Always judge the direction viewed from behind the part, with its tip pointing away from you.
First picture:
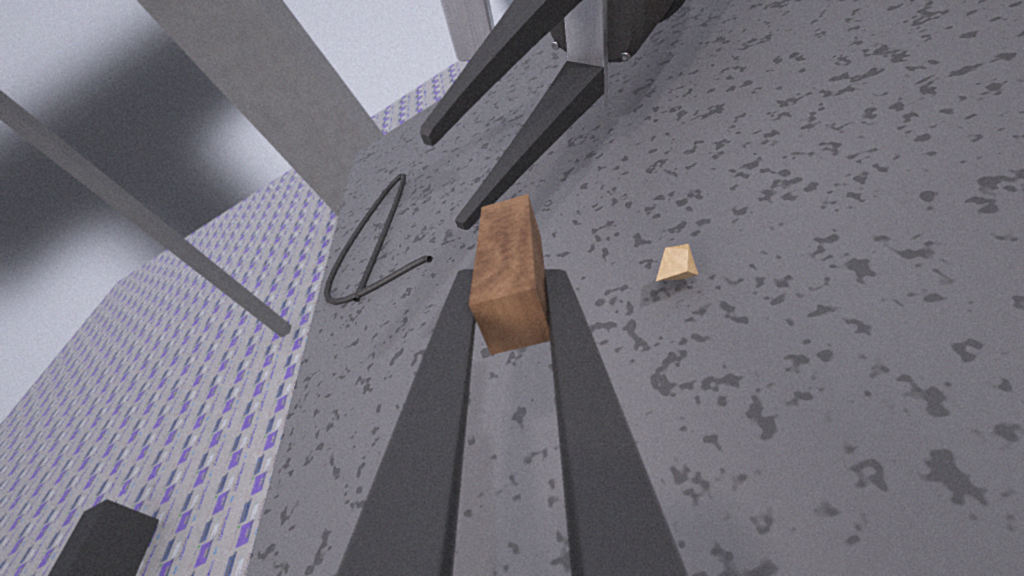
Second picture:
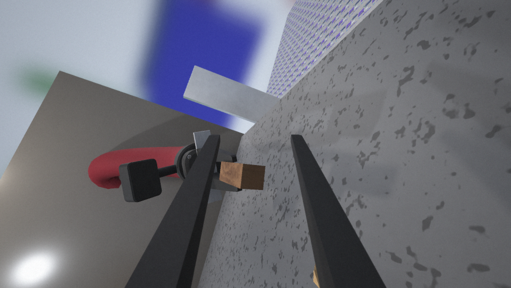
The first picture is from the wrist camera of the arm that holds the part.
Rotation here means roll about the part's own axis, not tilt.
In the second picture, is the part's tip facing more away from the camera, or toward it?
toward

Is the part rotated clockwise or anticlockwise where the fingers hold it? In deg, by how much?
17 deg anticlockwise
